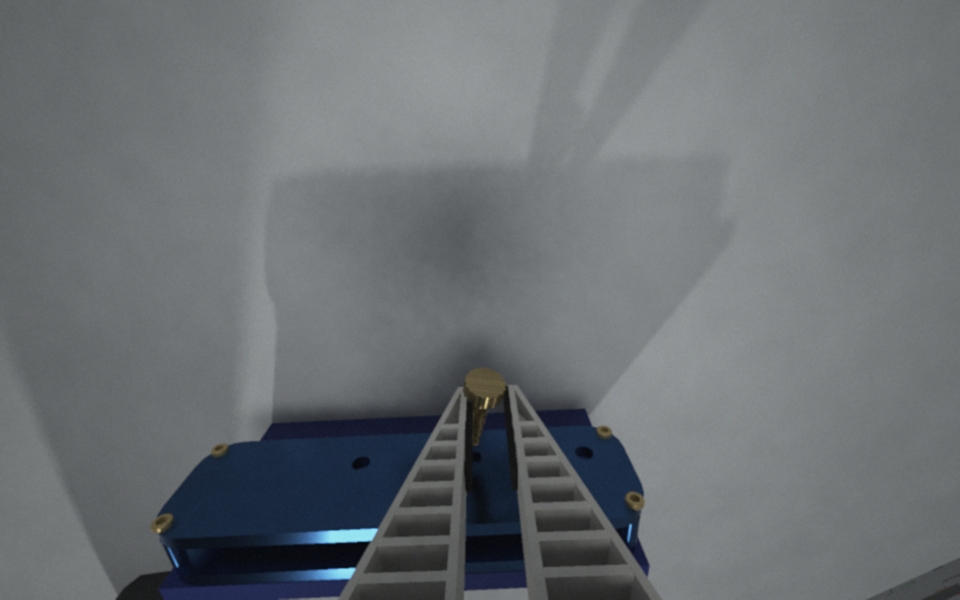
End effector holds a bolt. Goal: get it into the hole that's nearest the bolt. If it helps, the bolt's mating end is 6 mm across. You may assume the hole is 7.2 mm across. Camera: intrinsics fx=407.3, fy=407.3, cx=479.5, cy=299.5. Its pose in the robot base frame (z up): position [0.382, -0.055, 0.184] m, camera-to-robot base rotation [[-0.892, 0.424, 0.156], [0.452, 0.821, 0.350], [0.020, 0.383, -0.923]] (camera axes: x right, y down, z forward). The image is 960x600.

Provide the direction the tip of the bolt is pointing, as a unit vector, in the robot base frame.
[0.57, 0.79, -0.22]
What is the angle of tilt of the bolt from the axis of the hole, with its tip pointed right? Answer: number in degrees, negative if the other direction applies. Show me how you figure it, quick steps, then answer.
Tip at [471, 440]
30 mm back along its center line: [484, 386]
If it were straight, that would be at [467, 374]
The difference has a component of 15.7 px right
At about 2.84 px/mm, that's 15.7 / 2.84 = 5.5 mm
Its rear end leans asin(5.5 / 30) = 11° that way, so its tip points left
=> -11
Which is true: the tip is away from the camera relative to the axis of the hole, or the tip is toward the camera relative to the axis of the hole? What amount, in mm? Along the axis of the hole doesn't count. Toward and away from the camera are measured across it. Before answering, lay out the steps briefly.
Tip at [471, 440], hole at [472, 457]
Gap along the axis ≈ 9.6 mm
Pushed straight in, it lands at [473, 459]
Its miss has a component of 1.3 px toward the camera
Scale that way ≈ 1.87 px/mm
Offset = 1.3 / 1.87 = 0.7 mm
=> Toward, 0.7 mm
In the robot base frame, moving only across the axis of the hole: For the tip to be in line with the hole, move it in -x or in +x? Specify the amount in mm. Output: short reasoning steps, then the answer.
Move right ≈ -0.1 mm, along [-0.91, 0.41, -0.04]
Move away from the camera ≈ 0.7 mm, along [0.04, -0.02, -1.00]
x: -0.1 × -0.91 + 0.7 × 0.04 = 0.1 mm
=> +x, 0.1 mm
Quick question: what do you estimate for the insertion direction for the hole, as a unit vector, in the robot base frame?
[0.41, 0.91, 0.00]
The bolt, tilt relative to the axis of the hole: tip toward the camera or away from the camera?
Away
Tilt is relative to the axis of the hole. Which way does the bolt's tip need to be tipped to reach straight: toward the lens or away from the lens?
Toward the lens, by 13°.
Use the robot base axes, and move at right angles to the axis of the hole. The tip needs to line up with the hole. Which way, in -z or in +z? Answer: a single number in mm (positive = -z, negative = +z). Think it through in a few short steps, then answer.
Move right ≈ -0.1 mm, along [-0.91, 0.41, -0.04]
Move away from the camera ≈ 0.7 mm, along [0.04, -0.02, -1.00]
z: -0.1 × -0.04 + 0.7 × -1.0 = -0.7 mm
=> 0.7
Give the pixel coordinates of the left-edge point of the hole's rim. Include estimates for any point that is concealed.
[463, 458]
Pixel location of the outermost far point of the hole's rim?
[472, 451]
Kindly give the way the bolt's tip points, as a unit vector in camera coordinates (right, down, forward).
[-0.16, 0.81, 0.57]
